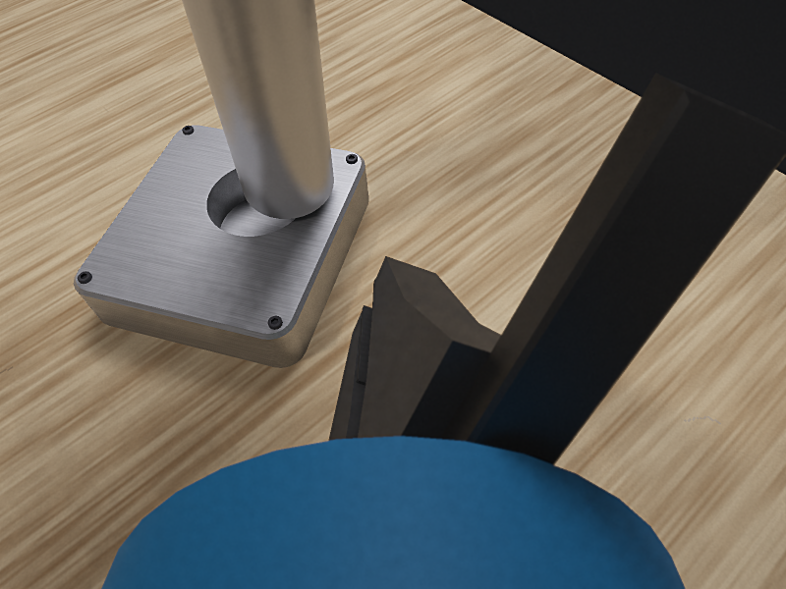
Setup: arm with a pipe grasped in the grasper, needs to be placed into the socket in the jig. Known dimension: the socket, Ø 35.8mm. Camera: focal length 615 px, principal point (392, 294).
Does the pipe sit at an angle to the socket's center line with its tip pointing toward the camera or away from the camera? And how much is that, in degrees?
Away, 7°
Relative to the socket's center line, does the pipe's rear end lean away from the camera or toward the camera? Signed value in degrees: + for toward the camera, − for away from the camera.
7
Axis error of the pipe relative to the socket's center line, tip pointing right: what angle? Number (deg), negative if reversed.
-1
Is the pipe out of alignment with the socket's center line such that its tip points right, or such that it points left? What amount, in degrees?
Left, 1°
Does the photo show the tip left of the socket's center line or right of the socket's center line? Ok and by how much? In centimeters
Right, 1.2 cm
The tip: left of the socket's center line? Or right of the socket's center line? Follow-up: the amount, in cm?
Right, 1.2 cm
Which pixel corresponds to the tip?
(288, 181)
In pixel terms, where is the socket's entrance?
(257, 197)
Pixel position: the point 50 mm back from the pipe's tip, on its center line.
(264, 67)
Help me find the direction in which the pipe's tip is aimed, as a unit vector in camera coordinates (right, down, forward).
[-0.01, 0.48, 0.88]
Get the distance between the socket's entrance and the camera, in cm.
22.5 cm
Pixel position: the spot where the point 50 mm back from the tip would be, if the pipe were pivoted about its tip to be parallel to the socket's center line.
(255, 55)
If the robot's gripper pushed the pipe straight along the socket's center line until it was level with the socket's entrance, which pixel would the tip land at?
(290, 189)
